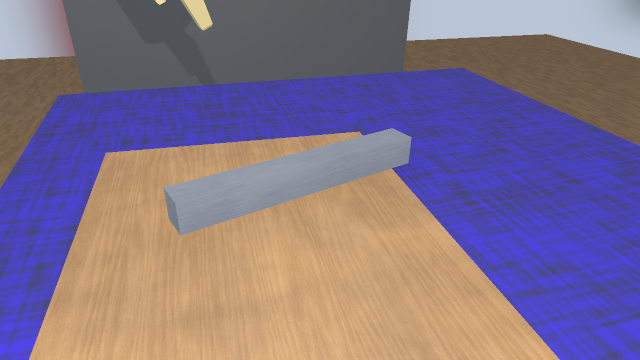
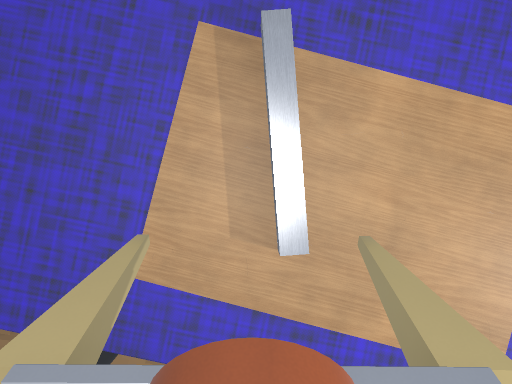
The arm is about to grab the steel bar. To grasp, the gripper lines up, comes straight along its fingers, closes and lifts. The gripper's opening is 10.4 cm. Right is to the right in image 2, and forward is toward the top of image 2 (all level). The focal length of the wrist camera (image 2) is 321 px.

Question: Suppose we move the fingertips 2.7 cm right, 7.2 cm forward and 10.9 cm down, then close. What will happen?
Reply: It's held firmly, and lifts cleanly.

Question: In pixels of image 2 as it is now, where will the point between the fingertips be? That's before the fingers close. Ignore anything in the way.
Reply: [286, 133]

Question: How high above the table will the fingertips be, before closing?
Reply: 1.9 cm

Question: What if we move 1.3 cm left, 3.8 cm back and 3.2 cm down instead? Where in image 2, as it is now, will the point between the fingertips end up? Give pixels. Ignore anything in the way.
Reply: [232, 295]

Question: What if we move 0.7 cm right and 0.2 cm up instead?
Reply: [267, 240]
